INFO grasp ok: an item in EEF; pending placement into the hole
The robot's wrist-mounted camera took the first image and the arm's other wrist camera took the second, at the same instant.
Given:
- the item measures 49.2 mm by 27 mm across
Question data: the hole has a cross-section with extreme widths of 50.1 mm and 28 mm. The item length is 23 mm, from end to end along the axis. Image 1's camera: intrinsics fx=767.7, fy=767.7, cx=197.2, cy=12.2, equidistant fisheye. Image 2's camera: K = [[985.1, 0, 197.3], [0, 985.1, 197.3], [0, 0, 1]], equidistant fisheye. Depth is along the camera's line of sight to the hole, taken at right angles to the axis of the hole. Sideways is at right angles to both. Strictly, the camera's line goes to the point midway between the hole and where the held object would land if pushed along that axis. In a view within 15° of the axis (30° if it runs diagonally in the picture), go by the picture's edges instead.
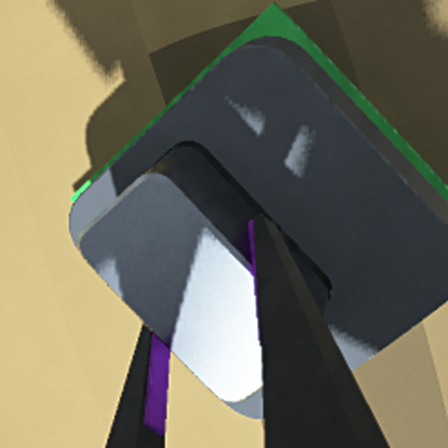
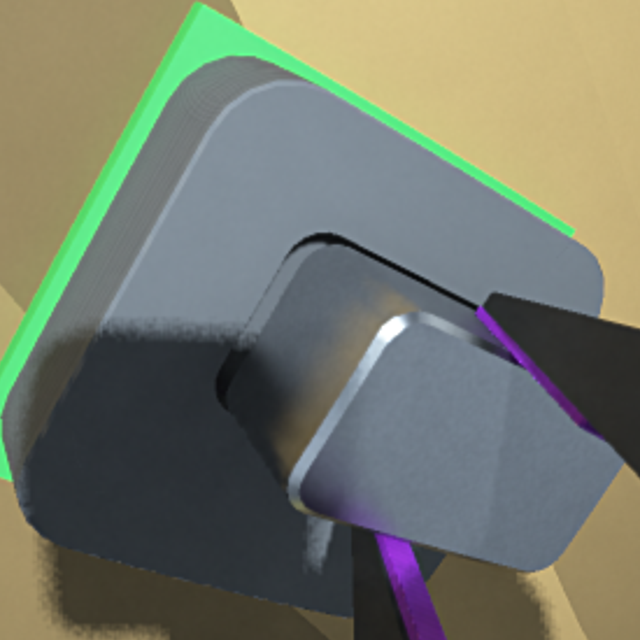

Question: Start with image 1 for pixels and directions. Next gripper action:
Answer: It's lined up and straight, so slide it straight in.

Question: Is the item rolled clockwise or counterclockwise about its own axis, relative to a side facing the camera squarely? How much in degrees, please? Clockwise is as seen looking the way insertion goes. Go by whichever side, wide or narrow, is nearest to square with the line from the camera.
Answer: clockwise, 16.1 deg

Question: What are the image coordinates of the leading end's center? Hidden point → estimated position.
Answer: (220, 253)

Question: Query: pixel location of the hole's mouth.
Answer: (223, 249)

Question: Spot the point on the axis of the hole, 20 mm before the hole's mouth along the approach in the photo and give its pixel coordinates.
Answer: (199, 285)

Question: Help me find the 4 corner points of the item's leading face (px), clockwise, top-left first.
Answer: (113, 209), (186, 142), (332, 295), (251, 355)

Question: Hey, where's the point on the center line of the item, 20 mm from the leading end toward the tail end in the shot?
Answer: (196, 290)

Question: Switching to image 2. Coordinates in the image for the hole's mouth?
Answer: (393, 372)

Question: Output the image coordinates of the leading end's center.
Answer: (401, 380)

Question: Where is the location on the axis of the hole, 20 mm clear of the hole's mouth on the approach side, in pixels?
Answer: (466, 443)

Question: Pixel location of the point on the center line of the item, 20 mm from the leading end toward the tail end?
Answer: (476, 453)

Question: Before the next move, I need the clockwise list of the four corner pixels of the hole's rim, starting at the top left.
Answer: (307, 218), (554, 344), (459, 492), (199, 402)

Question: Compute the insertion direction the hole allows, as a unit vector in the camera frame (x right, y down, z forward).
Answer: [-0.30, -0.31, 0.90]

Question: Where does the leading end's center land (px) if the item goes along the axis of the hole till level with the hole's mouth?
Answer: (393, 372)

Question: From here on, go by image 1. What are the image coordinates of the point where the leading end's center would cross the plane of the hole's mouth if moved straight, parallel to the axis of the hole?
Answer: (223, 249)
